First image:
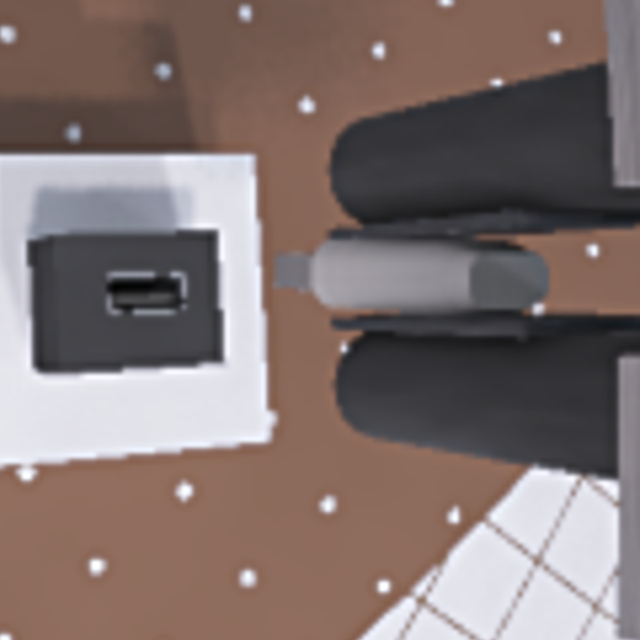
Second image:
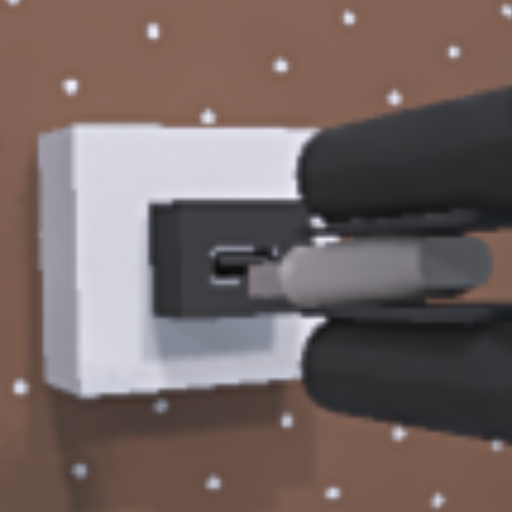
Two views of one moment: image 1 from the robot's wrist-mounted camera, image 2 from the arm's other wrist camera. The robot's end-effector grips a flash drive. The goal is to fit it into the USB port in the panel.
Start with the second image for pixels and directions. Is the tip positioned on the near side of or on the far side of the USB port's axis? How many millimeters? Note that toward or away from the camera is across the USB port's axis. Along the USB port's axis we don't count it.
Near side, 10.6 mm
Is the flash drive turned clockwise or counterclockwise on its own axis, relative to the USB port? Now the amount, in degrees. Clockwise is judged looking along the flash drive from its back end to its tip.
Clockwise, 1 degree
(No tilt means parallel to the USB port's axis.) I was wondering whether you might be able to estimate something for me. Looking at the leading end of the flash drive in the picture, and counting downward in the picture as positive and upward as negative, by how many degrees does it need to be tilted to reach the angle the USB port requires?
-5°
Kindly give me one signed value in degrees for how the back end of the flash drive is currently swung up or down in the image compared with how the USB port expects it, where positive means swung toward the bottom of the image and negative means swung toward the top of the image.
-5°
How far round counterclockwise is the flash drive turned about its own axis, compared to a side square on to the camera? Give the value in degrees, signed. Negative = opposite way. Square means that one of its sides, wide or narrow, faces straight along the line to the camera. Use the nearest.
-4
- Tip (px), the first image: (314, 269)
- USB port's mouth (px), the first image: (146, 293)
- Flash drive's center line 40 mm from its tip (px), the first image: (502, 280)
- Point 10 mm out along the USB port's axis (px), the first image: (172, 290)
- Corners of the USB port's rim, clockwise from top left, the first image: (106, 277), (184, 274), (185, 308), (108, 311)
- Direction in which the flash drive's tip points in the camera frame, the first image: [-0.37, -0.03, 0.93]
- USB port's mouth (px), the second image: (245, 264)
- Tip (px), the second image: (284, 280)
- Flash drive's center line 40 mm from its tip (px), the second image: (449, 262)
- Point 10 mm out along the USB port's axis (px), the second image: (272, 265)
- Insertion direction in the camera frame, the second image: [-0.37, -0.02, 0.93]
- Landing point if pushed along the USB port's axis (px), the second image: (190, 273)
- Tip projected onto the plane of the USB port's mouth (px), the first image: (210, 282)
